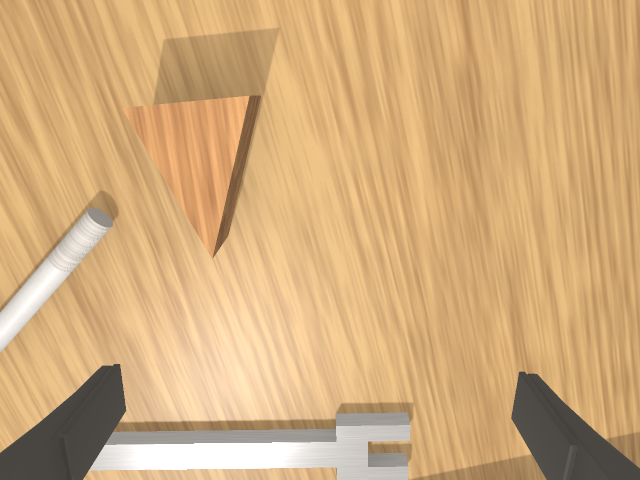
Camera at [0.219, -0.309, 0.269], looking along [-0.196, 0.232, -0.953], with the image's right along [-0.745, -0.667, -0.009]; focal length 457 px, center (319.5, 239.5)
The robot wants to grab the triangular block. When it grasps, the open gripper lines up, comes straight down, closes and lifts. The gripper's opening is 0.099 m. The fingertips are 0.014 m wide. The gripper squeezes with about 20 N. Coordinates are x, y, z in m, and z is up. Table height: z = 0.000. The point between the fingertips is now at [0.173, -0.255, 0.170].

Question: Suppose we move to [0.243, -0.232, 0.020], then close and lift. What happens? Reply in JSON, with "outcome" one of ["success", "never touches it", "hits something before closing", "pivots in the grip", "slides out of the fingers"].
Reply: {"outcome": "success"}
